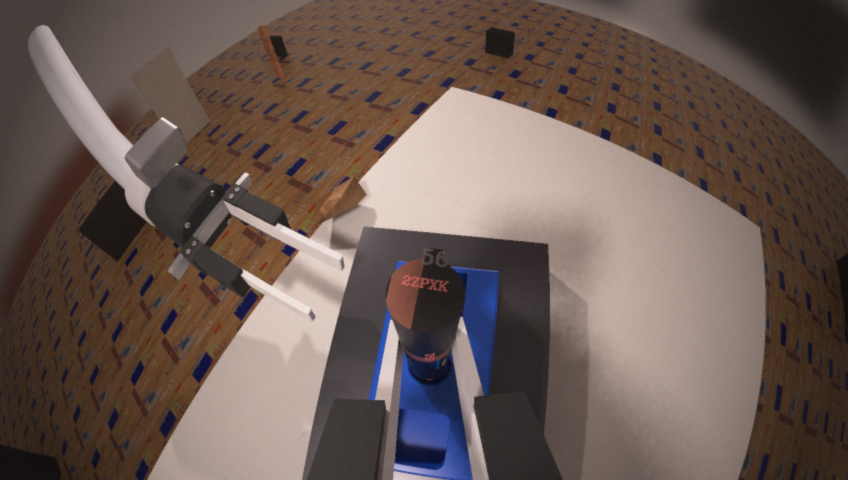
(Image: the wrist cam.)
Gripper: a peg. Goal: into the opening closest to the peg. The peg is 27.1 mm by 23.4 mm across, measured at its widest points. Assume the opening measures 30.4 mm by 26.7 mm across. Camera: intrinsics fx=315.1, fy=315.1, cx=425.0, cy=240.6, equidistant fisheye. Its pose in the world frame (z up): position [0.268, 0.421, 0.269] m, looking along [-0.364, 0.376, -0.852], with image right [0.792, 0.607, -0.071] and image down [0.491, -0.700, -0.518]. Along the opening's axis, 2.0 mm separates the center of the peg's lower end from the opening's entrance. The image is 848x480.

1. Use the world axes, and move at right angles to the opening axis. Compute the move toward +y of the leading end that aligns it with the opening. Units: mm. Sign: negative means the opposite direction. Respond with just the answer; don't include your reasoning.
-0.1

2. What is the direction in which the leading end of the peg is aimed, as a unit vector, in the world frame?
[-0.04, -0.05, -1.00]

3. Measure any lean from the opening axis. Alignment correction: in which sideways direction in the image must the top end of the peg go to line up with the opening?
Left

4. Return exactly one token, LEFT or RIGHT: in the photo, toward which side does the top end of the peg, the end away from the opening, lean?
RIGHT

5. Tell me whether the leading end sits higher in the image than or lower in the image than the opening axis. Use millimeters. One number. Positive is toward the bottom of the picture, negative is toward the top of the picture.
-0.9

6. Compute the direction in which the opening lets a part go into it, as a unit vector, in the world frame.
[0.00, 0.00, -1.00]

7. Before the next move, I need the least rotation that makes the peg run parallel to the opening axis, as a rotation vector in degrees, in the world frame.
[3, -2, 0]
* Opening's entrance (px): (429, 363)
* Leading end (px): (428, 361)
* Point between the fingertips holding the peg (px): (427, 335)
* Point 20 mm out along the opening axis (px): (427, 358)
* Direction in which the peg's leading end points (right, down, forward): [0.01, 0.53, 0.85]
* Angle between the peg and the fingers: 45°
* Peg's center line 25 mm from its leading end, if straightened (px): (425, 354)
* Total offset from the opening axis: 1.4 mm
